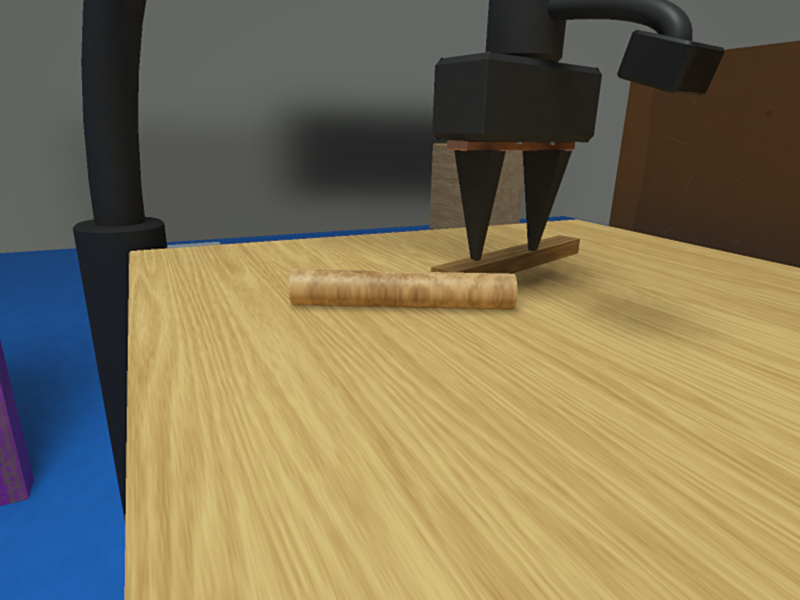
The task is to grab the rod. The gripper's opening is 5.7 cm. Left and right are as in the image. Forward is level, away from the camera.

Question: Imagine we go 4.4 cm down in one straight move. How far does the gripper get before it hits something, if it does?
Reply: About 1.0 cm
